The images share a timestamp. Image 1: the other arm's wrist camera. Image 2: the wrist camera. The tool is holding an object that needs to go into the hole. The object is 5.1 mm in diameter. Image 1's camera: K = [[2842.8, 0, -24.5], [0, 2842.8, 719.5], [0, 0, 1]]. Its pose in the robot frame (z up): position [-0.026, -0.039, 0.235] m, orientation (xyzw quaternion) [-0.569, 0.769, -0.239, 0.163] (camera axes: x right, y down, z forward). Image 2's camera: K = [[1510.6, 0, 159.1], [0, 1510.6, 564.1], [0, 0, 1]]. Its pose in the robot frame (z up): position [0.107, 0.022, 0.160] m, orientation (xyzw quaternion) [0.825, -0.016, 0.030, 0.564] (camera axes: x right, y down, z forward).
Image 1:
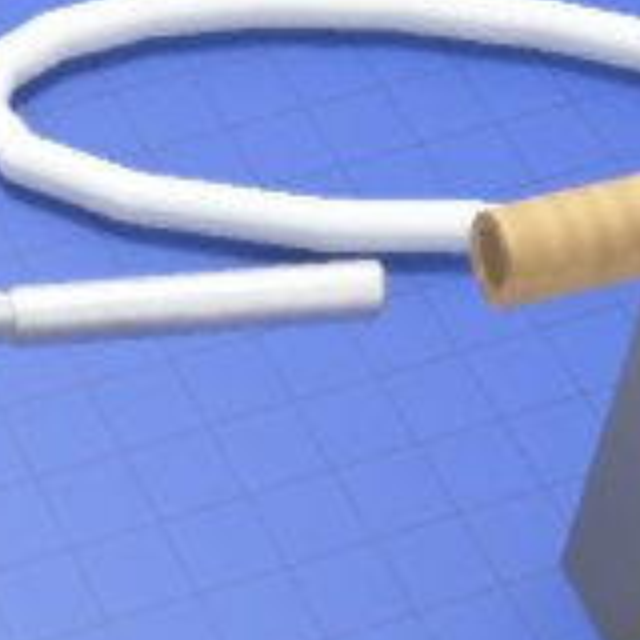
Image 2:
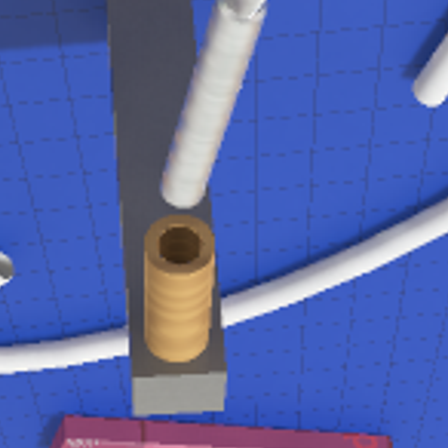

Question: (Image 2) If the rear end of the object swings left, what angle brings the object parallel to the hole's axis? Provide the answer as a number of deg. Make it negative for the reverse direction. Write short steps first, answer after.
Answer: Leading end at [180, 191]
20 mm back along its center line: [217, 77]
If it were straight, that would be at [184, 74]
The difference has a component of 33.0 px right
At about 9.82 px/mm, that's 33.0 / 9.82 = 3.4 mm
Its rear end leans asin(3.4 / 20) = 10° that way, so its leading end points left
Final answer: 10
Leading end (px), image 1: [380, 289]
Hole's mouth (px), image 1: [491, 260]
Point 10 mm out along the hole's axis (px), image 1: [380, 285]
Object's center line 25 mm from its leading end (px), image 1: [85, 312]
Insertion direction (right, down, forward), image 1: [0.95, -0.24, 0.18]
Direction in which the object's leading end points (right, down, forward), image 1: [0.99, -0.09, 0.10]
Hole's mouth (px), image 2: [179, 244]
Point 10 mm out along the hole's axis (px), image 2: [181, 195]
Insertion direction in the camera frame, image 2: [-0.01, 0.36, 0.93]
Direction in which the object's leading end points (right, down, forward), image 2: [-0.17, 0.35, 0.92]
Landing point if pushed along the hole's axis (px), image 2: [179, 240]
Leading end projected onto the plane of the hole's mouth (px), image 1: [489, 264]
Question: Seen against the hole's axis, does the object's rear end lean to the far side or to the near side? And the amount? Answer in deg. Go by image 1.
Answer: Far side, 5°
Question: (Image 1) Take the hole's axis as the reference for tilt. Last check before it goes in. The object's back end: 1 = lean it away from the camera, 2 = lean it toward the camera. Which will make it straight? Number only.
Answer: 2
